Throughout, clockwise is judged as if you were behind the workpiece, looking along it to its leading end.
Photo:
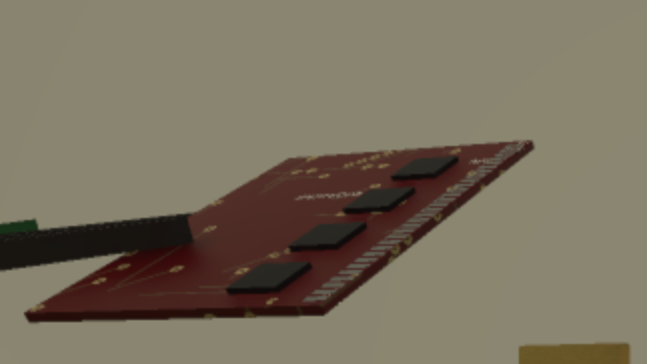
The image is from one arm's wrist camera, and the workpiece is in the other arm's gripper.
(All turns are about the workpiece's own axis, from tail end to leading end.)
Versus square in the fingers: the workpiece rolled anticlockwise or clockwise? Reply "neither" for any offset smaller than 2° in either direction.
Clockwise

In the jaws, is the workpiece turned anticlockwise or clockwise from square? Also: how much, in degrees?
17° clockwise
